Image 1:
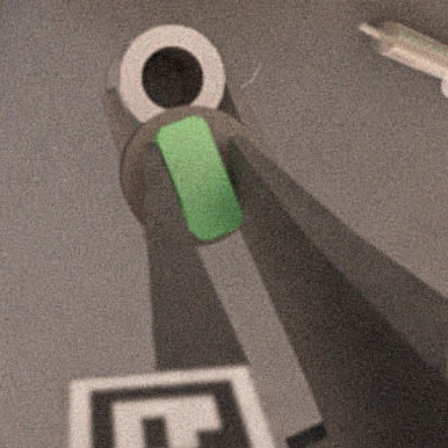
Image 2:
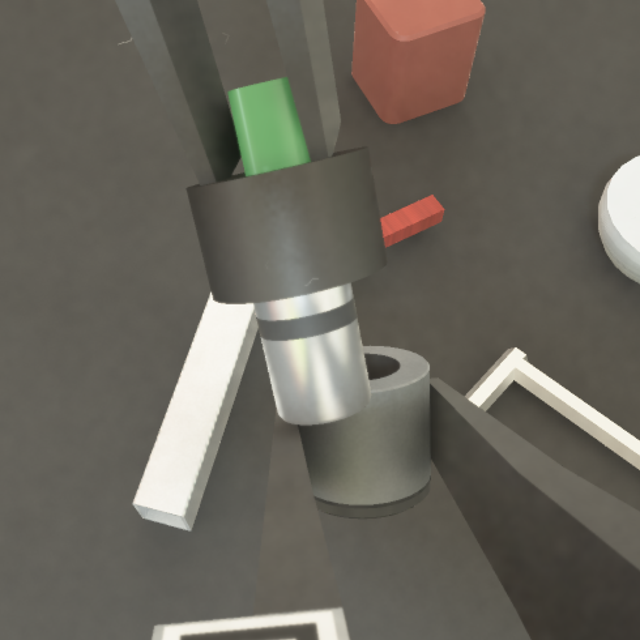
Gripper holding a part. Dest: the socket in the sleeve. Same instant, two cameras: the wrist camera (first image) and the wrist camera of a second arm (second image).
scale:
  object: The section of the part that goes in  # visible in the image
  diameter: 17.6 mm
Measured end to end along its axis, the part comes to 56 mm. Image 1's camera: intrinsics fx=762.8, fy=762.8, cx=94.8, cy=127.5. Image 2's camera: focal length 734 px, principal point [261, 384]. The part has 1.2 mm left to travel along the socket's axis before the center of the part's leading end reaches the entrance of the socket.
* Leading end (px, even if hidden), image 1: [172, 170]
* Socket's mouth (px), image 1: [172, 77]
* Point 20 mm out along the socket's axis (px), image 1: [190, 70]
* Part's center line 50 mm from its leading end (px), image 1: [196, 176]
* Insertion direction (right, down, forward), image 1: [-0.13, 0.03, 0.99]
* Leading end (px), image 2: [324, 406]
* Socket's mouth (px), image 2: [358, 366]
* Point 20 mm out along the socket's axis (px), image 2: [353, 275]
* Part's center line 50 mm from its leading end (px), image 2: [268, 127]
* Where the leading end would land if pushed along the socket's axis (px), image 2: [325, 412]
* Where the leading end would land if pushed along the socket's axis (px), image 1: [171, 170]
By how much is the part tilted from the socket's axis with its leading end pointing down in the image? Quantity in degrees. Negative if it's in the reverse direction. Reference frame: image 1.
0
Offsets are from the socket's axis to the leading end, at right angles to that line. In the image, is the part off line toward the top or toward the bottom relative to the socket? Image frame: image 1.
Toward the bottom
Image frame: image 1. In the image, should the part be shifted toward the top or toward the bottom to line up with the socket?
Toward the top
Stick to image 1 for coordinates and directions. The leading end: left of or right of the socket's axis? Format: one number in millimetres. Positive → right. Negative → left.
-0.3
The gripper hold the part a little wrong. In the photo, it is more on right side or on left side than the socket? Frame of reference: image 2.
Left side
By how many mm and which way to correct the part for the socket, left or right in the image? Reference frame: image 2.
7.0 mm right
